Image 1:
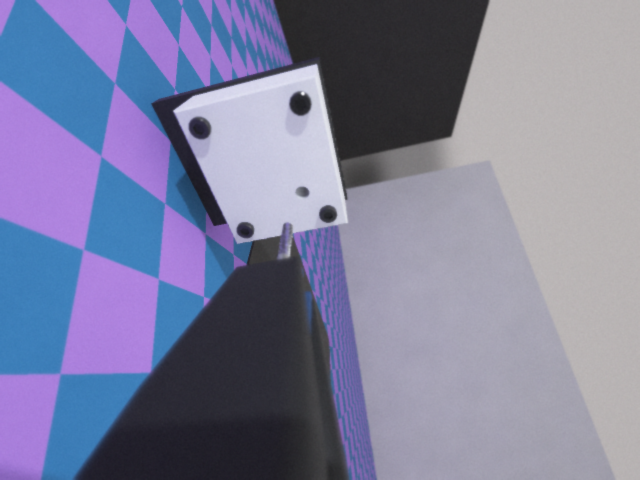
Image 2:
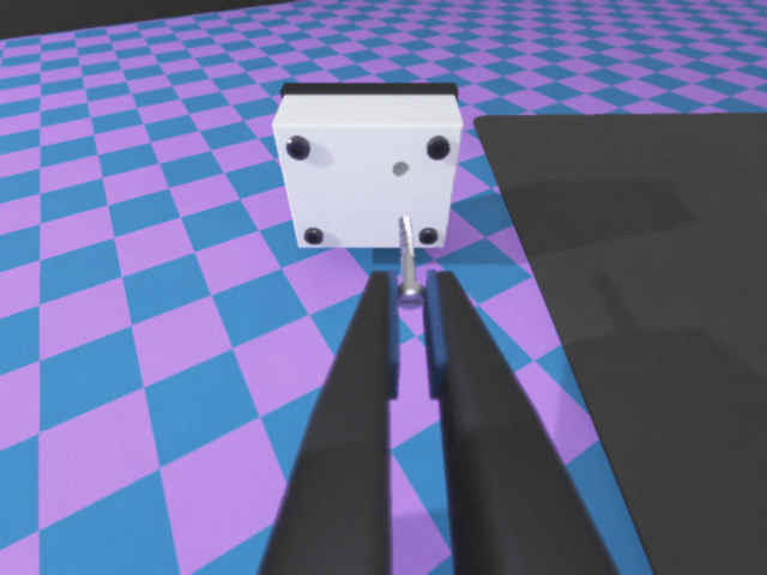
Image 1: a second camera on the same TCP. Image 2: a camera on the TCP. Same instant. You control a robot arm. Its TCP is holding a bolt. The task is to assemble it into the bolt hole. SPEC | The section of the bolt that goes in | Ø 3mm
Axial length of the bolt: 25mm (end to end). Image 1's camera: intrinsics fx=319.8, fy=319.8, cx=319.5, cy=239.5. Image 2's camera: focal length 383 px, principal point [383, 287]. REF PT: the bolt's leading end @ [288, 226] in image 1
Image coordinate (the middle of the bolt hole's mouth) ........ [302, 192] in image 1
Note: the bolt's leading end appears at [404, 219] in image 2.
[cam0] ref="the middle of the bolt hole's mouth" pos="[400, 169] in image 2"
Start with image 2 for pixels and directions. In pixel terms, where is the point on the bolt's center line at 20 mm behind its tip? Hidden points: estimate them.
[409, 282]

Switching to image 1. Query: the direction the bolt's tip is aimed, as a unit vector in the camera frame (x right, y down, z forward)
[0.01, -0.61, 0.79]

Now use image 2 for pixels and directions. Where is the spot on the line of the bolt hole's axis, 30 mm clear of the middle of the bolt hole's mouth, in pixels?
[405, 247]

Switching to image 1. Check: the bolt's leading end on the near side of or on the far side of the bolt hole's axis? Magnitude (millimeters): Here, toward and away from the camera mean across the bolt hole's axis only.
Far side, 1.6 mm

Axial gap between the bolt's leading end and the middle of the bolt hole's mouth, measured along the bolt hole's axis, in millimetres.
16.8 mm

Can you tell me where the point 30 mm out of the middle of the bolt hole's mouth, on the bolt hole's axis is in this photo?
[296, 253]

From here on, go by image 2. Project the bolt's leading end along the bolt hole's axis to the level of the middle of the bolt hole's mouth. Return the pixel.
[402, 180]

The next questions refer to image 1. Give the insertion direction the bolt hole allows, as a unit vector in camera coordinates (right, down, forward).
[0.00, -0.59, 0.80]

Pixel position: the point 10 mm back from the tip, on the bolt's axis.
[284, 249]

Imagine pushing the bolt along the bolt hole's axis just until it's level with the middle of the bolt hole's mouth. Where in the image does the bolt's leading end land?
[292, 196]

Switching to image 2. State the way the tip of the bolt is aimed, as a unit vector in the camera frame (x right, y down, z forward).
[-0.01, -0.75, 0.66]
